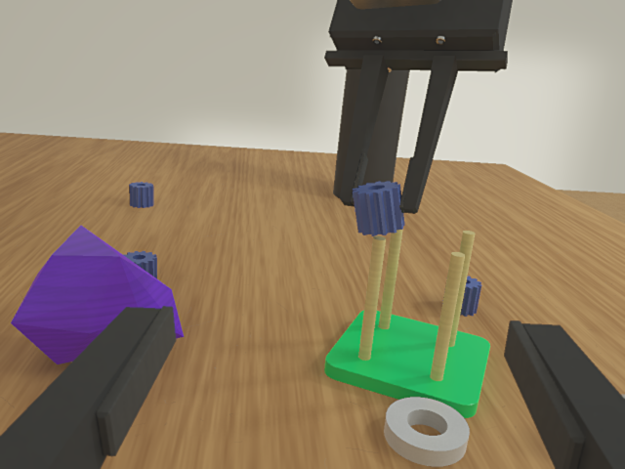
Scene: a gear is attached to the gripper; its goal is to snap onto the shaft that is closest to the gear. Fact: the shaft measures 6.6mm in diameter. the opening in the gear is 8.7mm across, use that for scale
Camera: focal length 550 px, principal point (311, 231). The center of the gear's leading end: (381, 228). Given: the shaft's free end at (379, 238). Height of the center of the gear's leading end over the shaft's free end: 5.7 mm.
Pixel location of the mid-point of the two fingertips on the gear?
(377, 207)
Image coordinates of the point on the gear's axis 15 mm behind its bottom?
(377, 199)
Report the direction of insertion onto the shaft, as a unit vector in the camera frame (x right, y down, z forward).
[-0.08, 0.94, 0.32]
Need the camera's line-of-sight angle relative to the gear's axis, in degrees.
71.9
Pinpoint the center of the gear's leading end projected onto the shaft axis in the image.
(380, 227)
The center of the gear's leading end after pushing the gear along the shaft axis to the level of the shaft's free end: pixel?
(379, 238)
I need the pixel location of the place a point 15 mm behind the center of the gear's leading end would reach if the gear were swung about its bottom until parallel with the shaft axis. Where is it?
(384, 199)
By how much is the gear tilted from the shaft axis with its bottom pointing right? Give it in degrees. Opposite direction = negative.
13.5
